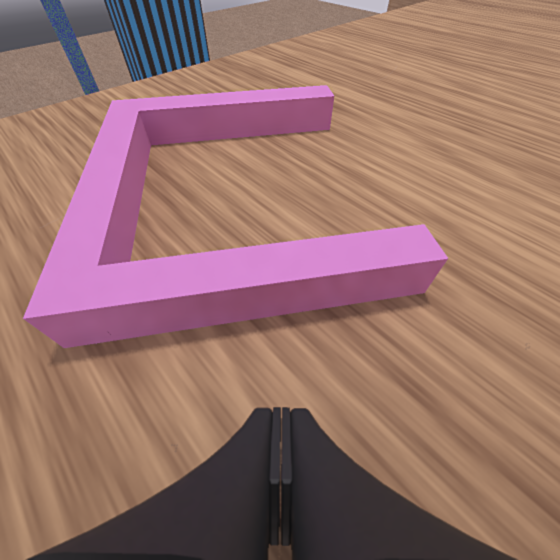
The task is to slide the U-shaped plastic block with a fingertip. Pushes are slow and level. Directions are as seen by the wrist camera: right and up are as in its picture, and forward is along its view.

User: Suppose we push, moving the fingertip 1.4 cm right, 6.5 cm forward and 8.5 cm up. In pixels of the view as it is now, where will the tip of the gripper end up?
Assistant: (309, 191)

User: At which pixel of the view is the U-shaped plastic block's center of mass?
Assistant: (199, 180)

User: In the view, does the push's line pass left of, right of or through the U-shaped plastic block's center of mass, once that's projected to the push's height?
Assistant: Right of it

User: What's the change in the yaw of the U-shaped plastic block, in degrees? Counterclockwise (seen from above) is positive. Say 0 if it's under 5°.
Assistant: 21

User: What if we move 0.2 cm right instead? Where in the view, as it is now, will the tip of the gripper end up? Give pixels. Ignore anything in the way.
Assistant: (290, 432)

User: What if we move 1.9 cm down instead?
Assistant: (281, 502)

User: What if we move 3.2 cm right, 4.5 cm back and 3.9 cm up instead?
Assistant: (558, 305)
